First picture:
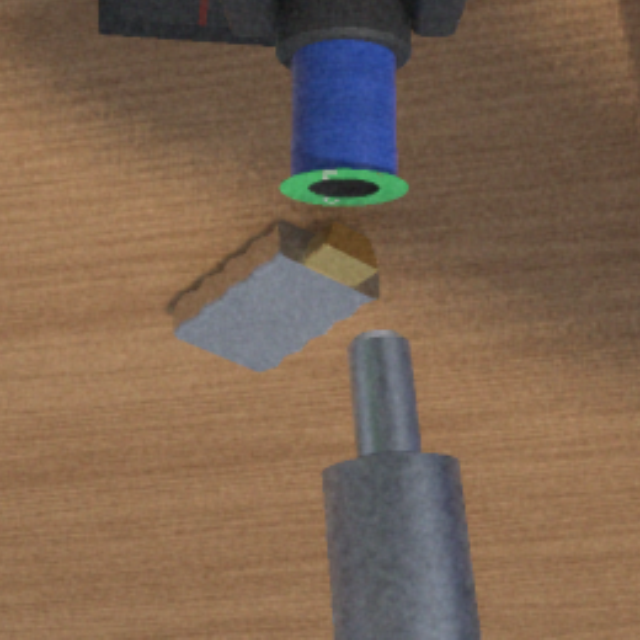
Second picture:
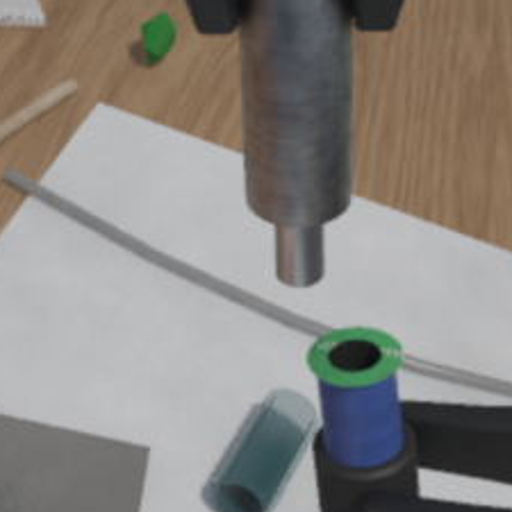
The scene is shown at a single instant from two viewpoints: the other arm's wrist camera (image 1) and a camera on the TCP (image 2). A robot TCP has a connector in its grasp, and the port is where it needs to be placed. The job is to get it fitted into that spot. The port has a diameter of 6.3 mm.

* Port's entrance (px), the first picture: (343, 188)
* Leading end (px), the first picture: (377, 336)
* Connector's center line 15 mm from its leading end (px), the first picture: (395, 519)
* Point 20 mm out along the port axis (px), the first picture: (344, 427)
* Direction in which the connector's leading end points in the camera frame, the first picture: [-0.07, -0.87, 0.49]
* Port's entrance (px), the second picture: (354, 355)
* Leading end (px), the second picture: (300, 277)
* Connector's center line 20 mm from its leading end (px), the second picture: (297, 123)
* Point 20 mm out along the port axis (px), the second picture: (339, 203)
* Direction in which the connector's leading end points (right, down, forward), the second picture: [0.04, 0.89, 0.46]
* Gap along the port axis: 11.9 mm
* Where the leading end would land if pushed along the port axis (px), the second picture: (310, 366)
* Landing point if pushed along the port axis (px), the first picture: (375, 202)
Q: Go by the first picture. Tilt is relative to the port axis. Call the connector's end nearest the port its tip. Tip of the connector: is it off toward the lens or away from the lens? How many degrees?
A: Away from the lens, 6°
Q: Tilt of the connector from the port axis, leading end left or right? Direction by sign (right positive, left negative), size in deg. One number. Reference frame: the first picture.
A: -5
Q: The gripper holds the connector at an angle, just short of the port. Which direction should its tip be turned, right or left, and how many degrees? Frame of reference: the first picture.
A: Right, 5 degrees
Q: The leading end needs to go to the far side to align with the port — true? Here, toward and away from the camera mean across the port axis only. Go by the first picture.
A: No
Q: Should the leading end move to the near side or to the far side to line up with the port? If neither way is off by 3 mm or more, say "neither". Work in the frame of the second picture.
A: neither
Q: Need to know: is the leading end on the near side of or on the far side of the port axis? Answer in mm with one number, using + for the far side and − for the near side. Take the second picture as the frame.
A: -1.3
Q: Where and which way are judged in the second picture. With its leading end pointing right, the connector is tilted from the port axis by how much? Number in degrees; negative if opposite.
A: -5
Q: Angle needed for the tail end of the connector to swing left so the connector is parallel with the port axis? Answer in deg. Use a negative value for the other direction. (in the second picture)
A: 5
